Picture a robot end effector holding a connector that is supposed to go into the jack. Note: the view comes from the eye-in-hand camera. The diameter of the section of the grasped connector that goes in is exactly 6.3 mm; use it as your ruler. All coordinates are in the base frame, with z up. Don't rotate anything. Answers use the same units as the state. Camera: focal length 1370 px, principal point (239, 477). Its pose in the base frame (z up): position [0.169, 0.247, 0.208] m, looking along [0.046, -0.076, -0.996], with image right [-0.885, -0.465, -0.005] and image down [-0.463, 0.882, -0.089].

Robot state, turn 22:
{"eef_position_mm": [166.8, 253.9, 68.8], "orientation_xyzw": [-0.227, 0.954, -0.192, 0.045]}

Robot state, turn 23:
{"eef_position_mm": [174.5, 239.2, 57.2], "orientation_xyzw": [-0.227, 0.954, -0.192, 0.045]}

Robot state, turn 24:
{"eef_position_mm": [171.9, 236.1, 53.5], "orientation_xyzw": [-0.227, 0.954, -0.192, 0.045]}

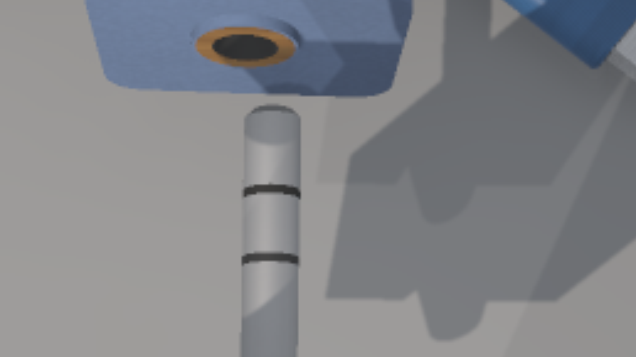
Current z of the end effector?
53.5 mm
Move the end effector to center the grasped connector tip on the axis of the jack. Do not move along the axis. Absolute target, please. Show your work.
Now at [171.9, 236.1, 53.5]
Move by [2.9, 1.4, 11.9]
x: 171.9 + 2.9 = 174.8
y: 236.1 + 1.4 = 237.5
z: 53.5 + 11.9 = 65.4
Answer: [174.8, 237.5, 65.4]
